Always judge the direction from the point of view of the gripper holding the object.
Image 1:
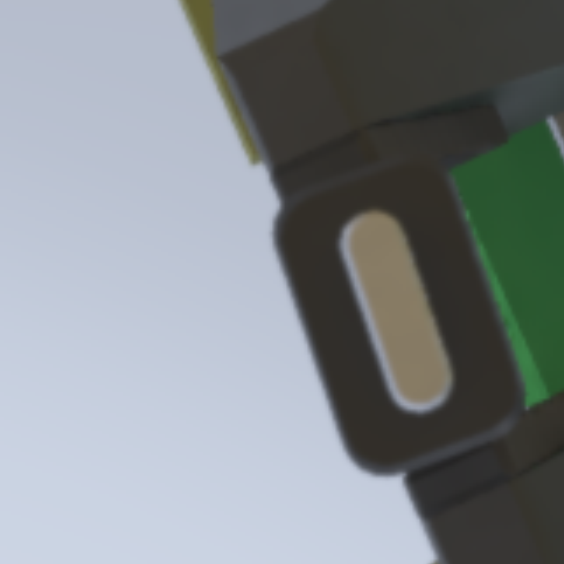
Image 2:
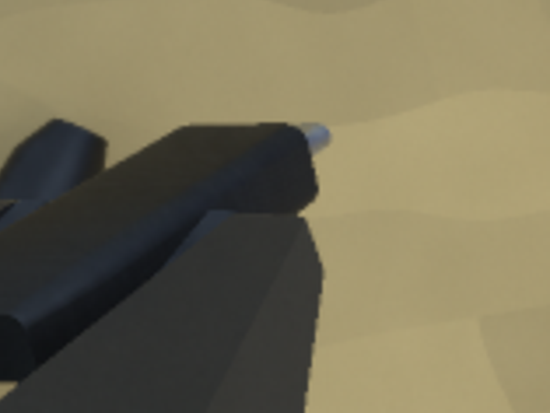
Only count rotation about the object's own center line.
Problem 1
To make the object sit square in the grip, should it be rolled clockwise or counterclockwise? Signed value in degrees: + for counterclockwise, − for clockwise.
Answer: -5
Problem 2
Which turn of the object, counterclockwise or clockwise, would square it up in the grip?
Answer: Clockwise
